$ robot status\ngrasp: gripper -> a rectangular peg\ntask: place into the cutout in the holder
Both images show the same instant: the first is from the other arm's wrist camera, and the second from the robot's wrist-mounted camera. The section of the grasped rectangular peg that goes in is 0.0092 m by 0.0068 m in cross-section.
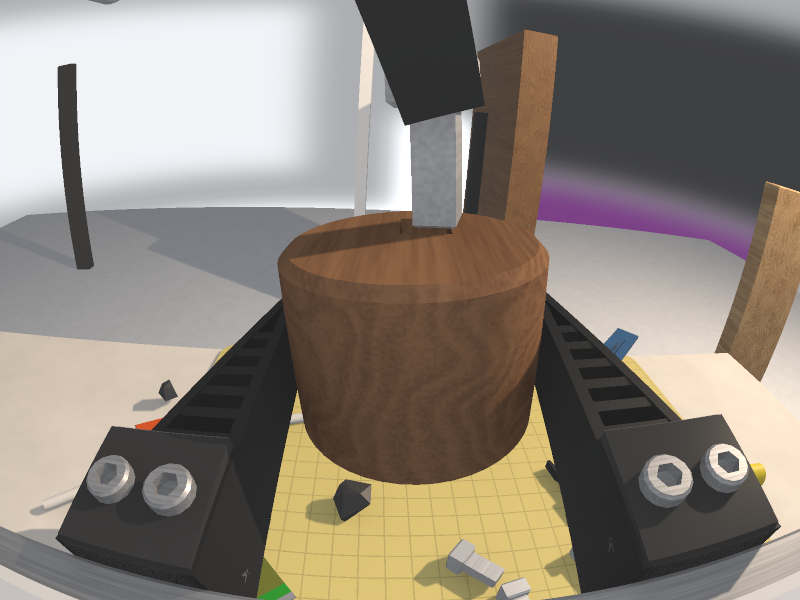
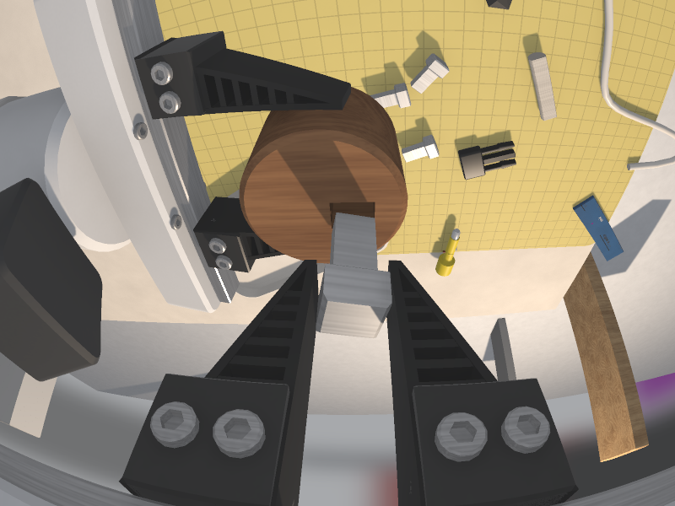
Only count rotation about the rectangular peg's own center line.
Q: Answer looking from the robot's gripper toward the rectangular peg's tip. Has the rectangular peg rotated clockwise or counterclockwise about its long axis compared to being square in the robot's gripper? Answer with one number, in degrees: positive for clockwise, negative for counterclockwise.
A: 11
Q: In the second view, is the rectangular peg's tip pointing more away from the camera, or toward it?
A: Away
